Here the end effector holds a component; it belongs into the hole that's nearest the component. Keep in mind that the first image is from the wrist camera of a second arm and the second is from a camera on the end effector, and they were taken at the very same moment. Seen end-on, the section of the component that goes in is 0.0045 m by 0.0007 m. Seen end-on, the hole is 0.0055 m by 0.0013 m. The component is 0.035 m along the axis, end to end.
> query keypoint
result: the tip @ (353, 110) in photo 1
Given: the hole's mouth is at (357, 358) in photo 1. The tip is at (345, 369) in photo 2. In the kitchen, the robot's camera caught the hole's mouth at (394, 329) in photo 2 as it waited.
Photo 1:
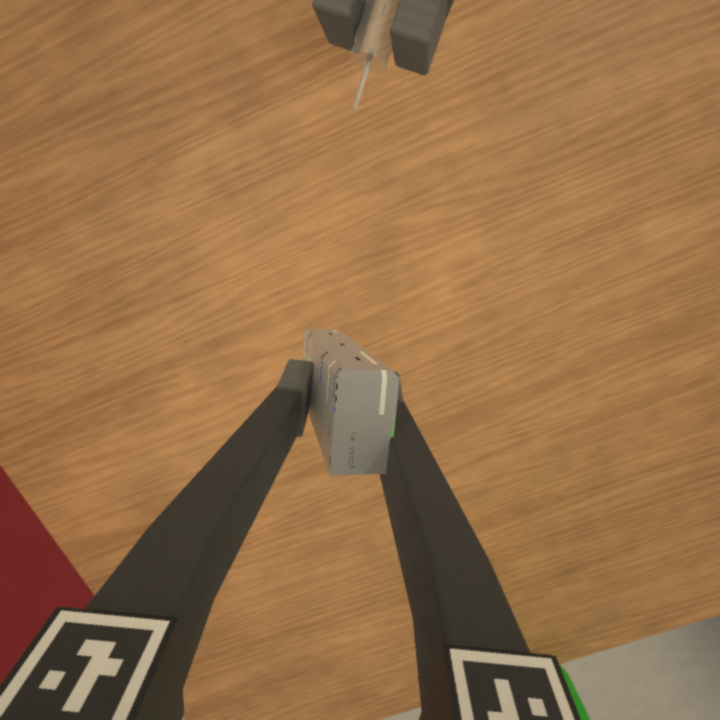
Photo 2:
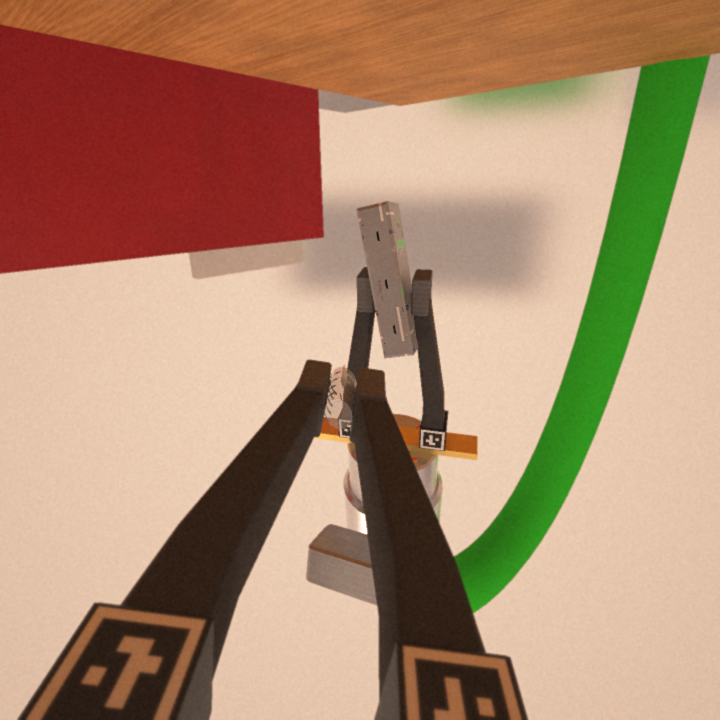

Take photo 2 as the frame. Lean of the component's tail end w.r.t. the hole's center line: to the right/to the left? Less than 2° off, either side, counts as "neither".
right
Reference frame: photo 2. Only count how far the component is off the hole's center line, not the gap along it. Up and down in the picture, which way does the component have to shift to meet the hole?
Up
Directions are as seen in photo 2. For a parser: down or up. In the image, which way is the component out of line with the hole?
down
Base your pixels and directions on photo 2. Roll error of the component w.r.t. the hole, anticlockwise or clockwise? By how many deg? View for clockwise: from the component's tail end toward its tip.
Unclear from this view: somewhere between 20° clockwise and 10° anticlockwise. A closer look or another angle would help.
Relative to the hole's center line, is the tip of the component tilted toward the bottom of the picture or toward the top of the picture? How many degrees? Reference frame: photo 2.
up, 6°
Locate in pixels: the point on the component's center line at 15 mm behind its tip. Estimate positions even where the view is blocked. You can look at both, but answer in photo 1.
(372, 47)
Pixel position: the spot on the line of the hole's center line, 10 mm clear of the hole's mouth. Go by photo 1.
(360, 325)
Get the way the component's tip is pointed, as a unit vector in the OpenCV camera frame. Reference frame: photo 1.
[-0.33, 0.90, 0.28]
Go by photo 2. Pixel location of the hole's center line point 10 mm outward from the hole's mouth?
(390, 333)
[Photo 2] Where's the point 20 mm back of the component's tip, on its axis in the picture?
(341, 392)
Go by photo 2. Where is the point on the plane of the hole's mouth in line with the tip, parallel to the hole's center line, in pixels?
(383, 331)
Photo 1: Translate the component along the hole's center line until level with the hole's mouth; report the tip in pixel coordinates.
(336, 358)
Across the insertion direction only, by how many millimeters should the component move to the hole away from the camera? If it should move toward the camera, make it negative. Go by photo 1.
+2 mm
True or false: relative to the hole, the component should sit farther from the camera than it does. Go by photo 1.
True
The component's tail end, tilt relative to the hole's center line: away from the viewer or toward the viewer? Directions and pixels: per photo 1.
toward
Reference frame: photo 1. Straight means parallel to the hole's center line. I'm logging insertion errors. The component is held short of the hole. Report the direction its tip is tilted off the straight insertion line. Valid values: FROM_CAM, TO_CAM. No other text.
FROM_CAM
